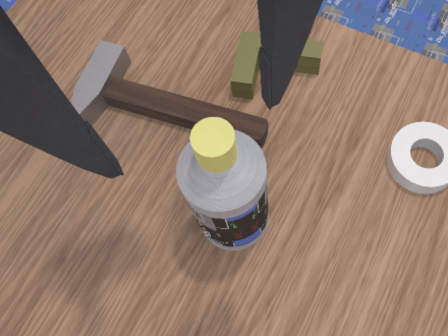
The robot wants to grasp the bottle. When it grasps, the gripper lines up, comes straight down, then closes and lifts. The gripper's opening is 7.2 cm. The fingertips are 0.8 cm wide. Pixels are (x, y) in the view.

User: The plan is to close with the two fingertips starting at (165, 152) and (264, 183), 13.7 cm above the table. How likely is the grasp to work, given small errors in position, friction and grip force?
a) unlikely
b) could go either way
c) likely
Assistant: b
